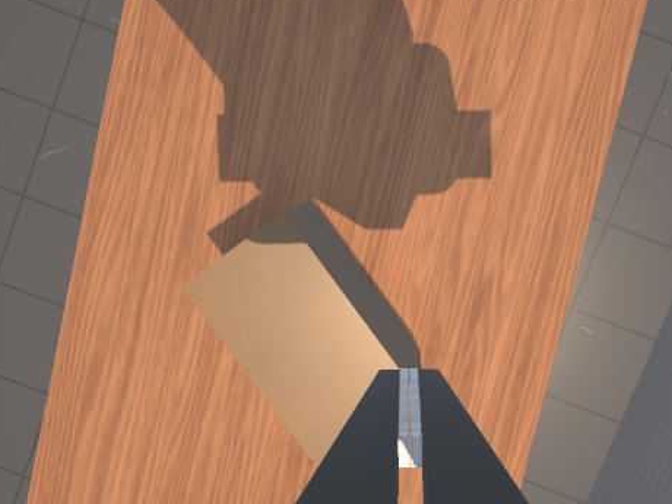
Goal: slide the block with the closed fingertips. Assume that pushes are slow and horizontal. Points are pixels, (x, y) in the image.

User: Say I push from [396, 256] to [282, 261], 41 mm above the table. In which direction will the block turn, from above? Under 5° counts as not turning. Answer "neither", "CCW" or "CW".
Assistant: CCW
